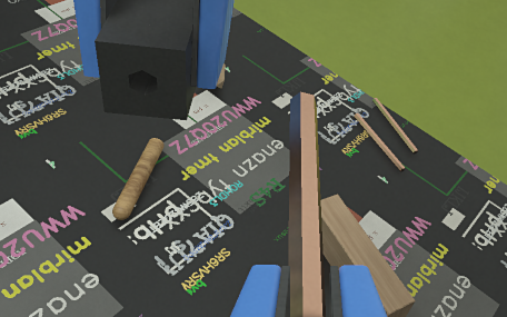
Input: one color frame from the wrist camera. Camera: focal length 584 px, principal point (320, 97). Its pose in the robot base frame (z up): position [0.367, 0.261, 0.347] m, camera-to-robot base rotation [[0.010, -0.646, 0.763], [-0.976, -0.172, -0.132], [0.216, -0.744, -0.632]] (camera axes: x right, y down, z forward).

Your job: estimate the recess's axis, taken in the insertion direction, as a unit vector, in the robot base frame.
[1.00, 0.00, -0.02]
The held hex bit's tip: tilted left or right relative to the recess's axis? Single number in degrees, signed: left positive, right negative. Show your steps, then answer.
Tip at (303, 101)
30 mm back along its center line: (305, 221)
If it were straight, that would be at (298, 223)
The difference has a component of 6.5 px right
At about 6.3 px/mm, that's 6.5 / 6.3 = 1.0 mm
Its rear end leans asin(1.0 / 30) = 2° that way, so its tip points left
Final answer: 2
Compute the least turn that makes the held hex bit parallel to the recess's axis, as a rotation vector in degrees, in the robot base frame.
[0, -1, -2]
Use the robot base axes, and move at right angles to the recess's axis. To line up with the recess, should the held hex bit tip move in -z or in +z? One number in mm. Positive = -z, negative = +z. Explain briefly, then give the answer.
Move right ≈ -31.2 mm, along [0.00, -1.00, -0.05]
Move away from the camera ≈ 6.2 mm, along [-0.02, 0.05, -1.00]
z: -31.2 × -0.05 + 6.2 × -1.0 = -4.6 mm
Final answer: 4.6
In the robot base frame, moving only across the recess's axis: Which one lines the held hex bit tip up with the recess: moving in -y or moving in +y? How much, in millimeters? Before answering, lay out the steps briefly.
Move right ≈ -31.2 mm, along [0.00, -1.00, -0.05]
Move away from the camera ≈ 6.2 mm, along [-0.02, 0.05, -1.00]
y: -31.2 × -1.0 + 6.2 × 0.05 = 31.5 mm
Final answer: 31.5 mm +y
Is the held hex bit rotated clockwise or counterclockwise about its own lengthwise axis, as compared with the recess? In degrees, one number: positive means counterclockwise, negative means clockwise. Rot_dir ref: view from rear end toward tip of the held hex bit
18
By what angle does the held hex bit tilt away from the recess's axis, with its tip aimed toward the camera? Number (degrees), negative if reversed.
-1
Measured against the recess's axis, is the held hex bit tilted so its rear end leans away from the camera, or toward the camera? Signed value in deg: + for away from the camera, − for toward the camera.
-1
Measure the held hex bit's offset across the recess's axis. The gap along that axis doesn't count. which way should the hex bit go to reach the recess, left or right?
left
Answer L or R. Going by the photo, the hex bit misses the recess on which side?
R
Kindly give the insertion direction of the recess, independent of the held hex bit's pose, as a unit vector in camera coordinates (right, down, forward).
[0.00, -0.63, 0.78]
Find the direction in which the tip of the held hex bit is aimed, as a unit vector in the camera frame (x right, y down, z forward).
[-0.03, -0.62, 0.78]
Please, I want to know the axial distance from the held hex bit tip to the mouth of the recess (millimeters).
2.8
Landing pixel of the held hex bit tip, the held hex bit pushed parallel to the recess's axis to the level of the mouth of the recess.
(303, 92)
